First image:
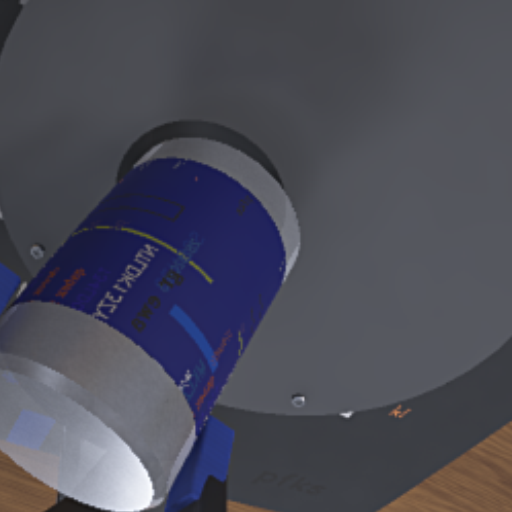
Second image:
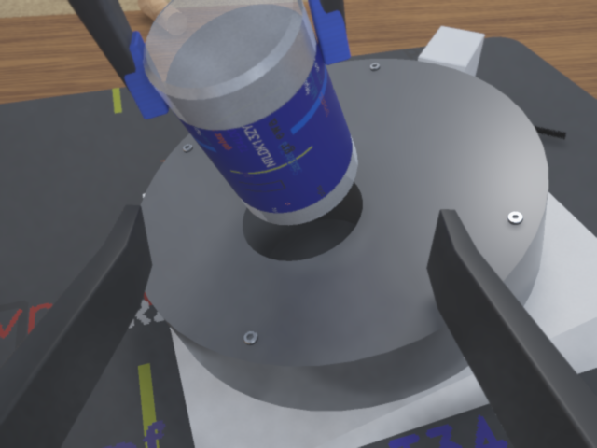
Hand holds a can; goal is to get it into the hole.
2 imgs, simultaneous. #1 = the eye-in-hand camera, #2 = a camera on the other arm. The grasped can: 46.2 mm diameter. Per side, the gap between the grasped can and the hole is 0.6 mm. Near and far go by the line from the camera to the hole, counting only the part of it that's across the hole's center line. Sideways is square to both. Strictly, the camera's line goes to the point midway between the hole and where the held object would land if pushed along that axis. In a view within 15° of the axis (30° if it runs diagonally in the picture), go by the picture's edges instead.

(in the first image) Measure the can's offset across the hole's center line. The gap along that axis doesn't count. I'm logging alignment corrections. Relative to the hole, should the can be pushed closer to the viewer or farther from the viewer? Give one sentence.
It should be pushed farther from the viewer.
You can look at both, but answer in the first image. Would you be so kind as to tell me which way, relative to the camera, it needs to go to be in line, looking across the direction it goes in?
Away from the camera
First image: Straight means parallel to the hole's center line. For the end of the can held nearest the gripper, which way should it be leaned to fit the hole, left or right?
right
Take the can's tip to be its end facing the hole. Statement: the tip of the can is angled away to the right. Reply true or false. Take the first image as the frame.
true
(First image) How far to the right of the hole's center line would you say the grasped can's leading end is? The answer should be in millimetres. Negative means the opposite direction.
+5.5
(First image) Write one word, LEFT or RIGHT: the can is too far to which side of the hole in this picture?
RIGHT
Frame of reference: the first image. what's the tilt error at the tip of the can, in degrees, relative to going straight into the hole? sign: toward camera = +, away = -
+11°
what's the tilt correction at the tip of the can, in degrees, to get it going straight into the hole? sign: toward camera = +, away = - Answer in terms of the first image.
-11°
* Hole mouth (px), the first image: [198, 201]
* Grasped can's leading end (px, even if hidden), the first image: [216, 214]
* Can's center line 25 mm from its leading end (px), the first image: [168, 278]
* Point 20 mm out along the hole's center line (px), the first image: [177, 241]
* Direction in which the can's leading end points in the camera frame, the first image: [0.28, -0.74, 0.62]
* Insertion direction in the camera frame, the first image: [0.06, -0.70, 0.71]
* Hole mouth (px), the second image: [301, 211]
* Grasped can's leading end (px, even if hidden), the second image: [298, 172]
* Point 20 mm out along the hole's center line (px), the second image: [287, 173]
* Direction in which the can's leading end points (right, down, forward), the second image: [0.29, 0.45, 0.85]
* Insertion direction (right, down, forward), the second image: [0.25, 0.65, 0.72]
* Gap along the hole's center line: 12.1 mm
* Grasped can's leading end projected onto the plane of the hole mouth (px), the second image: [306, 194]
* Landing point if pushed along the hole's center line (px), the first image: [227, 190]
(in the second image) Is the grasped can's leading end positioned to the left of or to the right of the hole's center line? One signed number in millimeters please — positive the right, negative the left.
+3.9
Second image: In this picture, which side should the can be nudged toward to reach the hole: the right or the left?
It should be nudged toward the left.
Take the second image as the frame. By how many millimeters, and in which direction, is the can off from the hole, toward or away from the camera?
7.9 mm away from the camera
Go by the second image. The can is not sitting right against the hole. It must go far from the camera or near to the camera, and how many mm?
Near to the camera, by 7.9 mm.
